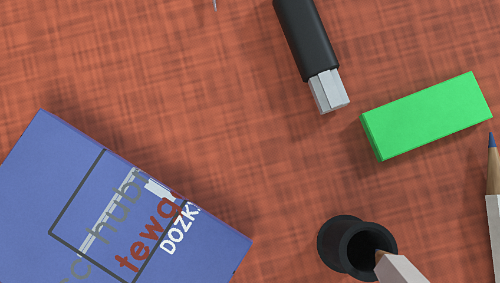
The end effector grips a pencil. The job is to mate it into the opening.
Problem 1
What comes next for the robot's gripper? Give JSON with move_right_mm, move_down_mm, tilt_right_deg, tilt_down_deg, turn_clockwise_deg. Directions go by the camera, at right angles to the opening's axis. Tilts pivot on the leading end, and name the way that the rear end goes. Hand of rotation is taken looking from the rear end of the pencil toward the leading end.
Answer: {"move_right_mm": -2.6, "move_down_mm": 0.4, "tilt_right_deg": 3, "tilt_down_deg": -9, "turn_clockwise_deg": 0}

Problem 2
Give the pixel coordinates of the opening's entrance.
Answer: (368, 251)

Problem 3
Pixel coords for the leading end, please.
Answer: (376, 250)

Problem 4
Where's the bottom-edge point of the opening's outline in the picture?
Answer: (369, 273)

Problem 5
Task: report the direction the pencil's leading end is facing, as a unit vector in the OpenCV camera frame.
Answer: [0.06, -0.02, 1.00]

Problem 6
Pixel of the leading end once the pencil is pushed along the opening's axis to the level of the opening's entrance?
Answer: (376, 250)
